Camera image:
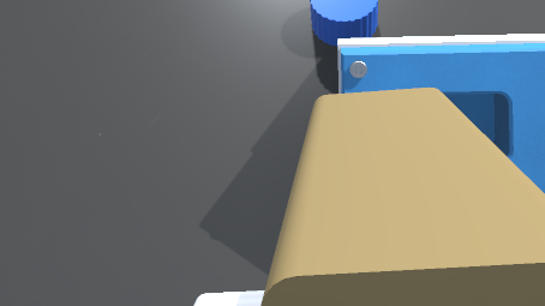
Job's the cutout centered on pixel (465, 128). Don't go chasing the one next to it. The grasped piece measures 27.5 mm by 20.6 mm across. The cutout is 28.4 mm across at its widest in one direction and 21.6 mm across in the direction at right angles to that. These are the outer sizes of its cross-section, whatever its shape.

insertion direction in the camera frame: [0.06, -0.02, 1.00]

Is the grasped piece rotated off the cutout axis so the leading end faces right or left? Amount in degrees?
0 degrees

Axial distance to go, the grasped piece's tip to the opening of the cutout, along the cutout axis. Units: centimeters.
Unclear from nearly end-on: about 6.90 to 9.50 cm. A side view would help.
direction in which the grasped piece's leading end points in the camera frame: [0.07, -0.04, 1.00]
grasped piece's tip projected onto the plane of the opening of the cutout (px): (366, 92)

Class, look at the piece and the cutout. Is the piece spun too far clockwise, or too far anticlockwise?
anticlockwise

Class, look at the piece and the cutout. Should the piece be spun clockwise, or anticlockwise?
clockwise

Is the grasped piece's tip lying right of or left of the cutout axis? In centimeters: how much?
left, 3.17 cm

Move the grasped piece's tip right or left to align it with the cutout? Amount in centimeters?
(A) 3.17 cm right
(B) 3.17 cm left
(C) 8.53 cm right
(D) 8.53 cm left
A
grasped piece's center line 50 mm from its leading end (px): (399, 209)
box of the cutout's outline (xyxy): [419, 93, 510, 162]

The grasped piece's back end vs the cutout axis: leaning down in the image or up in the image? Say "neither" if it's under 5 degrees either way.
neither

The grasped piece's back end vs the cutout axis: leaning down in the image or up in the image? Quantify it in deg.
down, 1 degree
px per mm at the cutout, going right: 3.1
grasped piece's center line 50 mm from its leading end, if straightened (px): (402, 204)
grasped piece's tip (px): (381, 139)
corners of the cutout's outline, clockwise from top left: (419, 95), (509, 93), (510, 160), (421, 162)

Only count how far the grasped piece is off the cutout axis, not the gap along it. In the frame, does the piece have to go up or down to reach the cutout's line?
It has to go down in the frame.
